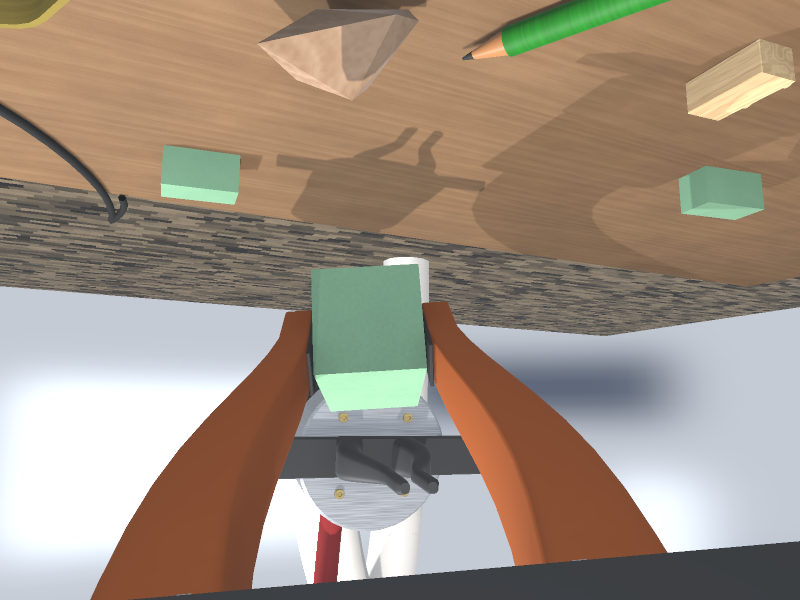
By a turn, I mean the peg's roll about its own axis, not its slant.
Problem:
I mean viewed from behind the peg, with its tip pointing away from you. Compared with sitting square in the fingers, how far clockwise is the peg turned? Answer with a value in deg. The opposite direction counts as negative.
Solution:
1
